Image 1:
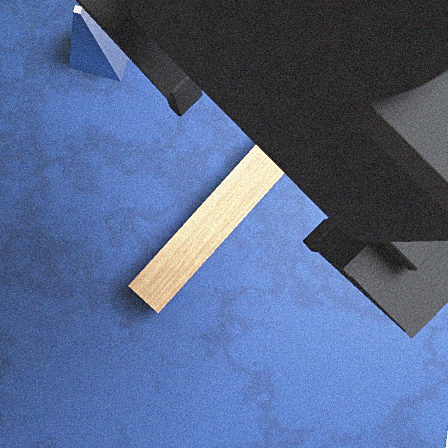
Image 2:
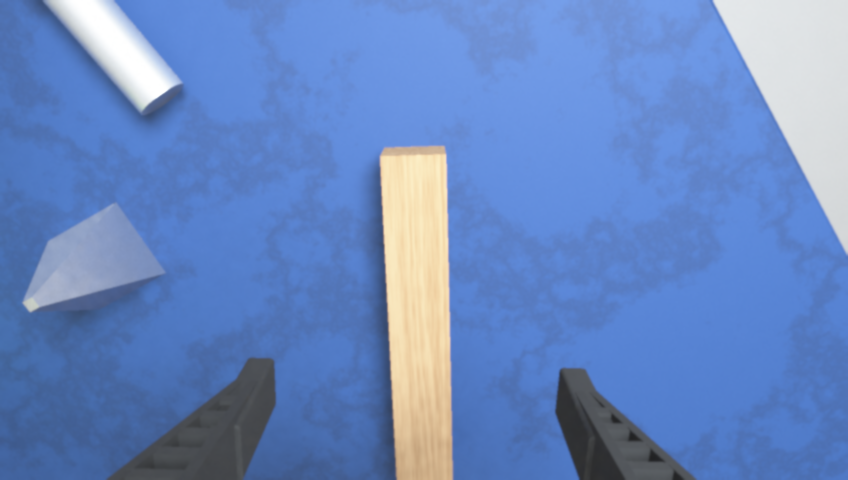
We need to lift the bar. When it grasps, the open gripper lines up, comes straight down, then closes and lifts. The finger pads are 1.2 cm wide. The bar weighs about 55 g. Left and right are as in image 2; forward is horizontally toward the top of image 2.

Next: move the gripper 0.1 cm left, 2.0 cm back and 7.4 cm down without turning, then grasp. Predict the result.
The fingers miss it, and close on air.
